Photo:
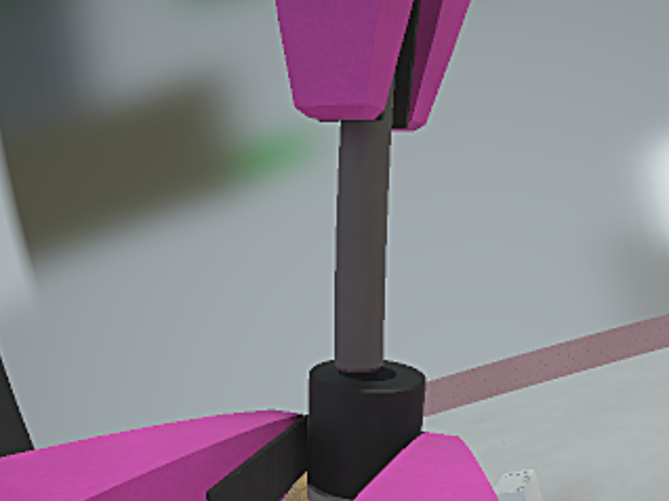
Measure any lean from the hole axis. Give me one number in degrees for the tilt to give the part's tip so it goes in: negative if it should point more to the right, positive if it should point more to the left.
+3°
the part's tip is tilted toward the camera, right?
yes
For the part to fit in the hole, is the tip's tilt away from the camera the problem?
No
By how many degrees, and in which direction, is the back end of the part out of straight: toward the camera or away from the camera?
4°, away from the camera
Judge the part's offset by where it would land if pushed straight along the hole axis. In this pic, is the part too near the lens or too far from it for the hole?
Too near
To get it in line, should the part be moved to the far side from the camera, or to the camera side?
To the far side from the camera, 7.1 mm.
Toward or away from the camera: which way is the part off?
Toward the camera
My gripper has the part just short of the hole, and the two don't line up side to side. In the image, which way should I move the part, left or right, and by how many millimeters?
Right, 1.5 mm
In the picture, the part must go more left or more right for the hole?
More right
